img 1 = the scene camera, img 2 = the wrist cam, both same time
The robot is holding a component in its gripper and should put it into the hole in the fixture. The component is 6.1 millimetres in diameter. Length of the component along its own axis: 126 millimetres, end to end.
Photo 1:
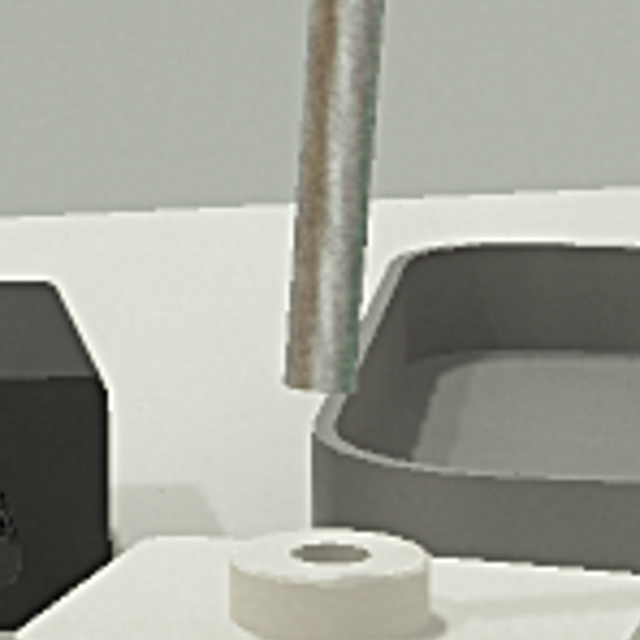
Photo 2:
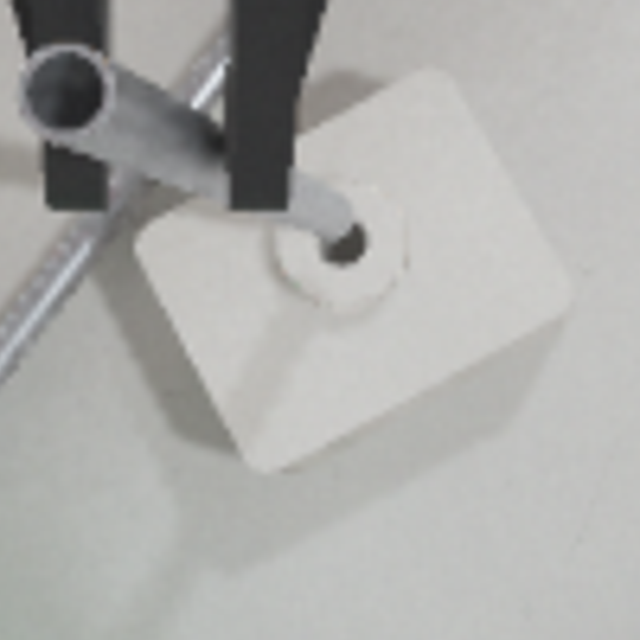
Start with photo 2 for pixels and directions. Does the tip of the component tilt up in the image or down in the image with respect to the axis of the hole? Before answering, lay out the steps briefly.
Tip at (330, 216)
50 mm back along its center line: (268, 187)
If it were straight, that would be at (267, 141)
The difference has a component of 45.6 px down in the image
At about 9.89 px/mm, that's 45.6 / 9.89 = 4.6 mm
Its back end leans asin(4.6 / 50) = 5° that way, so its tip points up in the image
=> up
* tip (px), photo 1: (319, 387)
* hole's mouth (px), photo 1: (330, 553)
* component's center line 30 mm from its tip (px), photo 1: (346, 19)
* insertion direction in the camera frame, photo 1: [-0.03, 0.93, 0.36]
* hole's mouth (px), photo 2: (341, 241)
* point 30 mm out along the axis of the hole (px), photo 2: (311, 206)
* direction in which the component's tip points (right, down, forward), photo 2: [0.20, 0.07, 0.98]
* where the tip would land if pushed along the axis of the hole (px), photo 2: (344, 232)
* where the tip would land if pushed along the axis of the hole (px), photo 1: (318, 555)
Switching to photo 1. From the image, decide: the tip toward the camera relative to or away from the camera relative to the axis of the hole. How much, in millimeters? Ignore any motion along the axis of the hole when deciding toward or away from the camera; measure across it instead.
toward, 0.6 mm
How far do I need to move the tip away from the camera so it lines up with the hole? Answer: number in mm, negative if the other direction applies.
0.6
